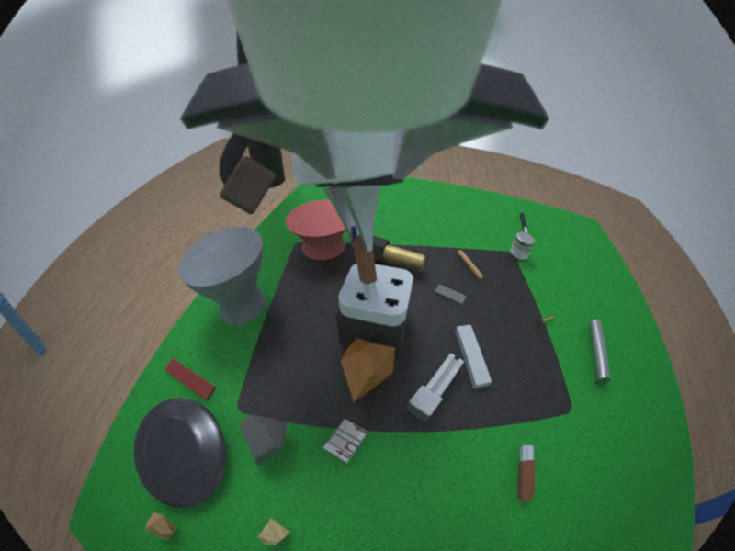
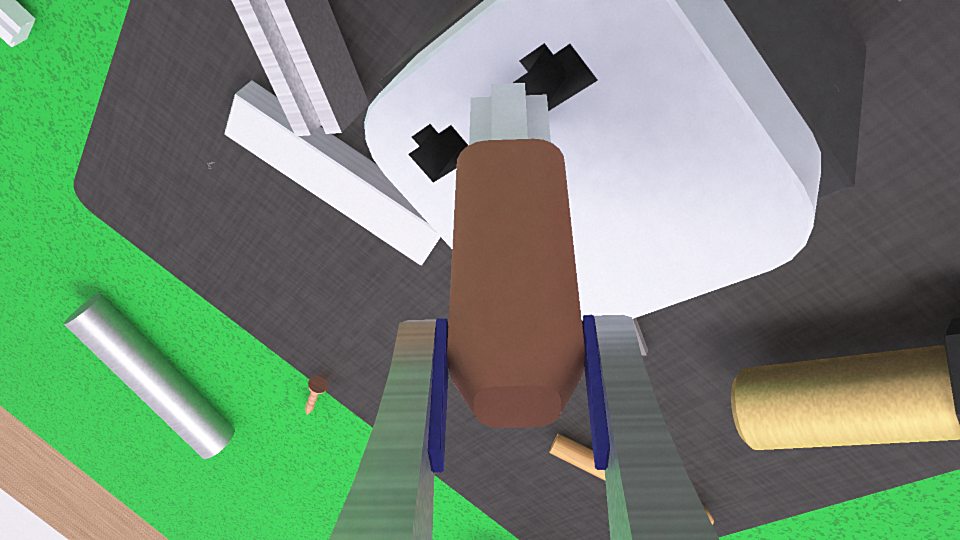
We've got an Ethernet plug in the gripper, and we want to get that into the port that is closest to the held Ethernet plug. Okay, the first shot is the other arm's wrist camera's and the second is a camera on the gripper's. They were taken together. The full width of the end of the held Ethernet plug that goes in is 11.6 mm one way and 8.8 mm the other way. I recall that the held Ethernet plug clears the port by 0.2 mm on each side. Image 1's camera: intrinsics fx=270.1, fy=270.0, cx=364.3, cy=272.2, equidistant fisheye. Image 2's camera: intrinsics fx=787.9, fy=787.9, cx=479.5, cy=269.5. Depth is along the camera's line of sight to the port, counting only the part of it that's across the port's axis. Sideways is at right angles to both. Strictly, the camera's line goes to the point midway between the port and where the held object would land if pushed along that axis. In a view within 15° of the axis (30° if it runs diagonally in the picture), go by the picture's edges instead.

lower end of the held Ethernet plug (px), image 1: (371, 295)
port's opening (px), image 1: (362, 296)
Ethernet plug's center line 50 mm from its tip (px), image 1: (362, 242)
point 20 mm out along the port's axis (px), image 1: (362, 280)
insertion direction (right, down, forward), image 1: [0.00, 0.73, 0.68]
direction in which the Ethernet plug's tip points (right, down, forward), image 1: [0.16, 0.91, 0.39]
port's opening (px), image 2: (554, 81)
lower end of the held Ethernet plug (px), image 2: (509, 113)
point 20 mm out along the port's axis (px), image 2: (508, 150)
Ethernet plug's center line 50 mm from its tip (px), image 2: (516, 368)
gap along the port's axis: 3.6 mm
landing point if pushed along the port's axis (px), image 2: (516, 102)
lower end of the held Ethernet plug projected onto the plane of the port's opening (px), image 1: (371, 298)
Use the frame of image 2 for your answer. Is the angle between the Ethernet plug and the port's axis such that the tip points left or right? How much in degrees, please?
left, 20°
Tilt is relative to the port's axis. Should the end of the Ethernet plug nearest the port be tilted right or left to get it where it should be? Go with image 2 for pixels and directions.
right
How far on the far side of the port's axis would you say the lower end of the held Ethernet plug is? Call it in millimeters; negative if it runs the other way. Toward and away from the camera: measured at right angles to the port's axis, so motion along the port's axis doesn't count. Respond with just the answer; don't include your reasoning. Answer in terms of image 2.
7.1
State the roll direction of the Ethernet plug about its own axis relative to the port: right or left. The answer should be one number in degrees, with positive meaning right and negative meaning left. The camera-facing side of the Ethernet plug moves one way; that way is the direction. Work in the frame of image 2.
41
